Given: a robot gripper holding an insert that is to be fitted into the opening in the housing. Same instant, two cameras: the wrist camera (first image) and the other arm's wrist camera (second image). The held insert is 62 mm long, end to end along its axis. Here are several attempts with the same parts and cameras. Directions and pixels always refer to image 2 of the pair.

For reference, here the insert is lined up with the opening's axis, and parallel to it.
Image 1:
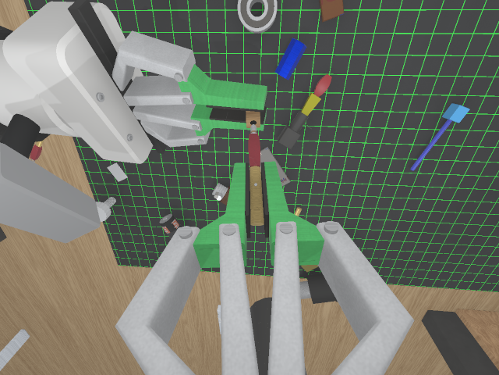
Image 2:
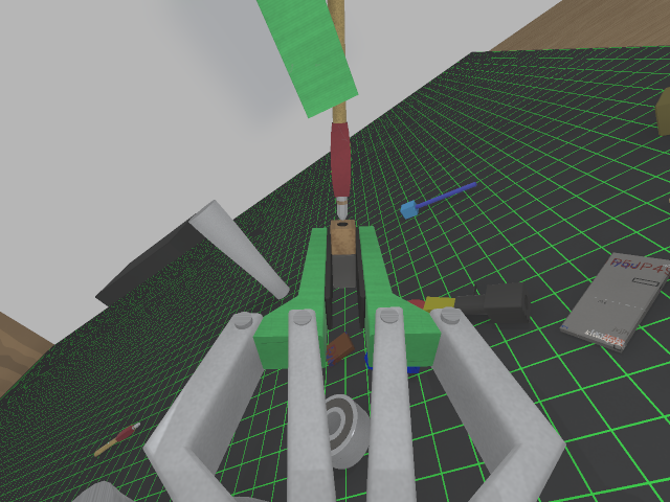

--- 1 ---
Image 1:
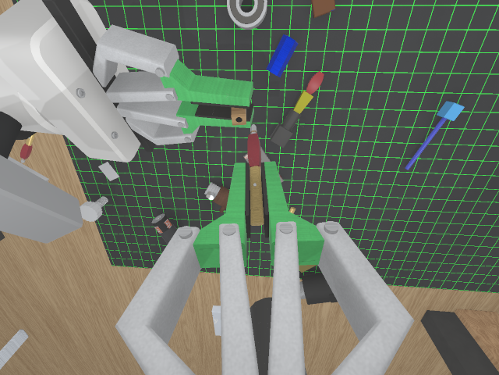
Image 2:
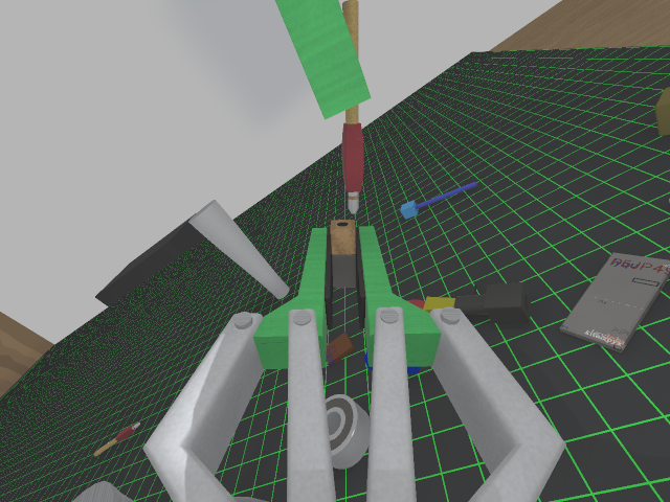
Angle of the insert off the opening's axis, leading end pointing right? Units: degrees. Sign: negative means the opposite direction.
0
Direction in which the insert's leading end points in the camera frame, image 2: [0.04, 0.89, 0.45]
